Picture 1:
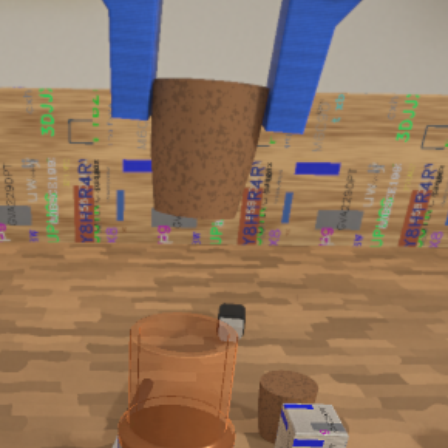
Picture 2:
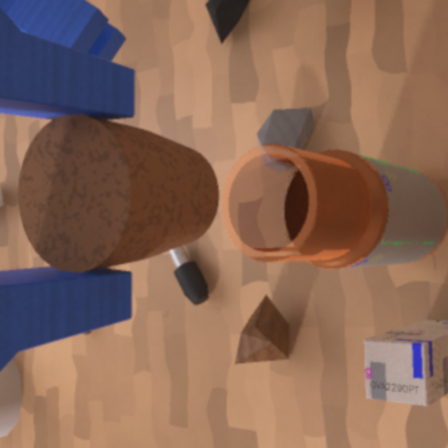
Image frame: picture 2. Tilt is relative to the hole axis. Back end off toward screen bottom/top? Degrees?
Toward screen bottom, 2.8°
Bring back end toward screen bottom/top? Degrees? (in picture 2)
Toward screen top, 2.8°
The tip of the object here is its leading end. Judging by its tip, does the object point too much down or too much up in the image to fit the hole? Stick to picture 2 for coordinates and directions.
up
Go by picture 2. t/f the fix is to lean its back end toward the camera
false
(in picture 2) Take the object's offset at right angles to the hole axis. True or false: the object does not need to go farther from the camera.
False
